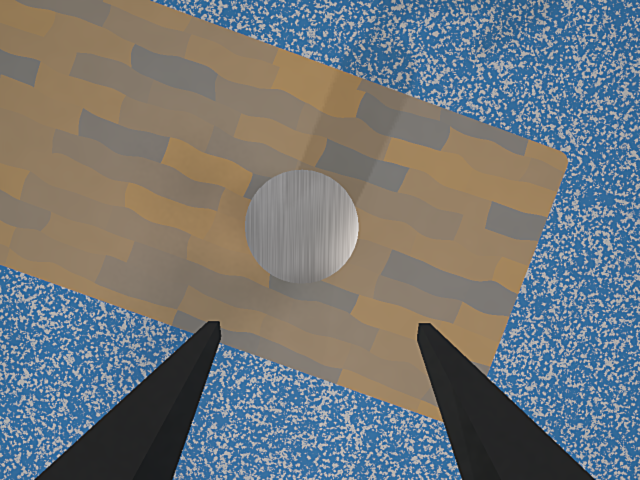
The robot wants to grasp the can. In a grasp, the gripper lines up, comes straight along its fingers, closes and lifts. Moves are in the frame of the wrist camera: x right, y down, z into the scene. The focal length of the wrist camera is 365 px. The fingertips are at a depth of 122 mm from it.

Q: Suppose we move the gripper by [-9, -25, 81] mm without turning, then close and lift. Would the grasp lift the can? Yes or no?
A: Yes
